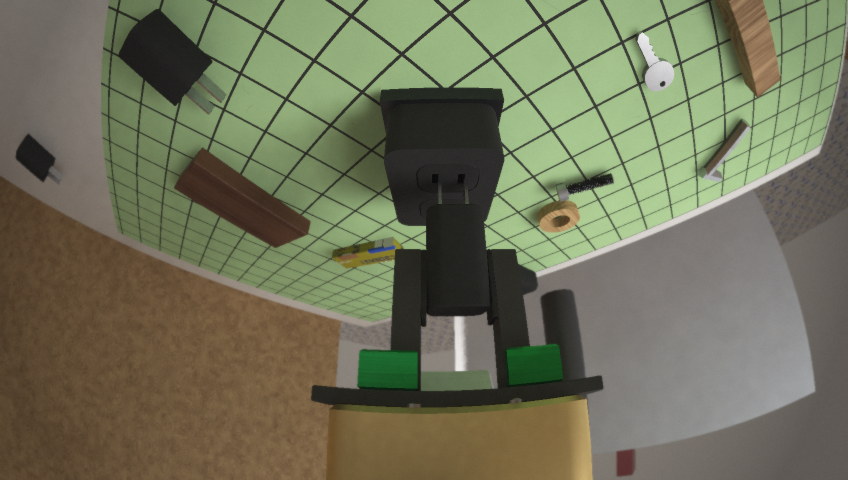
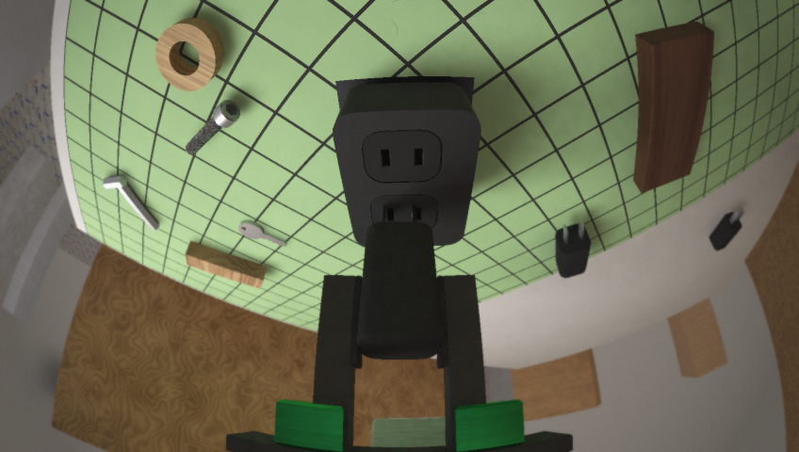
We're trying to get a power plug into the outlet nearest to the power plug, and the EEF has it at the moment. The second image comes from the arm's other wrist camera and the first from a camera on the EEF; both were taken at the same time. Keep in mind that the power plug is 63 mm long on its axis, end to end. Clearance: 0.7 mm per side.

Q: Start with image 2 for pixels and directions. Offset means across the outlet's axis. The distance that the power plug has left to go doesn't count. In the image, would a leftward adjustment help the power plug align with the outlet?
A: No
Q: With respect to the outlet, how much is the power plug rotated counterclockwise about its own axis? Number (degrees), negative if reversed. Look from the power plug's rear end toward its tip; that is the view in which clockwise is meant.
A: -2
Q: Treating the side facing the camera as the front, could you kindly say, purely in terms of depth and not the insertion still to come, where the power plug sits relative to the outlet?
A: In front of it
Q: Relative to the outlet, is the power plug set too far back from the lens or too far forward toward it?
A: Too far forward toward the lens, 3.5 mm.
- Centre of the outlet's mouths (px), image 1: x=447, y=179
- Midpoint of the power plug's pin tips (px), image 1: x=452, y=183
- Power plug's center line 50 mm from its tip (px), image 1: x=456, y=281
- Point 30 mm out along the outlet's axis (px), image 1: x=450, y=235
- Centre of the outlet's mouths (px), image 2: x=404, y=214
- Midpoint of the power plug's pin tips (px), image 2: x=399, y=209
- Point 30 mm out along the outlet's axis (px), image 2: x=405, y=269
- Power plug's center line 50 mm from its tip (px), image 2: x=399, y=312
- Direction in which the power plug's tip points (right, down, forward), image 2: [0.00, -0.73, 0.68]
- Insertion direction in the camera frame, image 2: [0.00, -0.73, 0.68]
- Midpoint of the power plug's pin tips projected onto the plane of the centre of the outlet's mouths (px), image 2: x=399, y=209
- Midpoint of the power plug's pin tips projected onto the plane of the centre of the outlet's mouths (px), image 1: x=452, y=183
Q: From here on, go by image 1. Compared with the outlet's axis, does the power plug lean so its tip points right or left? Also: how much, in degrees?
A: 0 degrees
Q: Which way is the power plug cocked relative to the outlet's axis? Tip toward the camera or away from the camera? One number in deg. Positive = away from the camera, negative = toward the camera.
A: 0
